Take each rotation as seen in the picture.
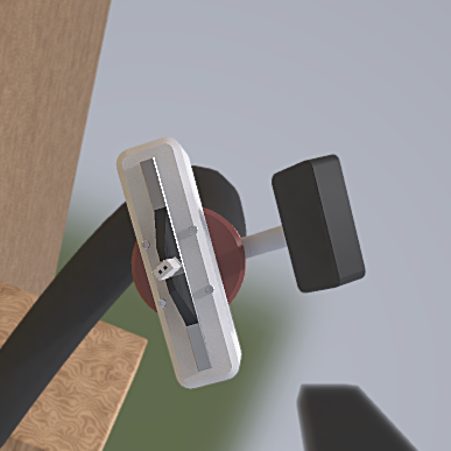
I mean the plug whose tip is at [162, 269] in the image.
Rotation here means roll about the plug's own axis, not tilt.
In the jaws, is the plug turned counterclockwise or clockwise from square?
Counterclockwise

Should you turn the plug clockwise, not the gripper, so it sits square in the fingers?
Yes
